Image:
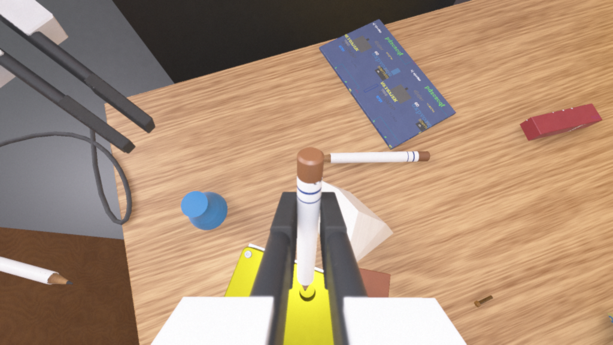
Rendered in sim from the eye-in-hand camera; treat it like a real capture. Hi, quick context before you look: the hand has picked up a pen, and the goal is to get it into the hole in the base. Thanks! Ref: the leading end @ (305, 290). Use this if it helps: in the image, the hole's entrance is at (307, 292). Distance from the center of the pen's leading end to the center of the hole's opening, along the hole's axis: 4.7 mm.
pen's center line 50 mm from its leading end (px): (306, 251)
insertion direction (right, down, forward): [-0.01, 0.30, 0.95]
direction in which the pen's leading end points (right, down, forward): [-0.02, 0.73, 0.68]
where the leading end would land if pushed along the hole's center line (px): (305, 289)

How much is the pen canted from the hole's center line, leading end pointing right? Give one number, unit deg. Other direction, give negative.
-1

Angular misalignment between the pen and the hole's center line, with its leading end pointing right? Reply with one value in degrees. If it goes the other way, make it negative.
-1

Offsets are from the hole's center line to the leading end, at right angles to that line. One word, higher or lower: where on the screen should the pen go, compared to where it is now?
lower

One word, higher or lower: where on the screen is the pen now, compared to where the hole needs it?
higher

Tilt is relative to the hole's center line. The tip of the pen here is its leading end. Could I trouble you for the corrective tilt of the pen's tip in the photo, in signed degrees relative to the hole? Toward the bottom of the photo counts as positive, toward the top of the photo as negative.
-30°

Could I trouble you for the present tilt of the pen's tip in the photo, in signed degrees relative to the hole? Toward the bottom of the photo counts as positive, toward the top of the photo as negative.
+30°
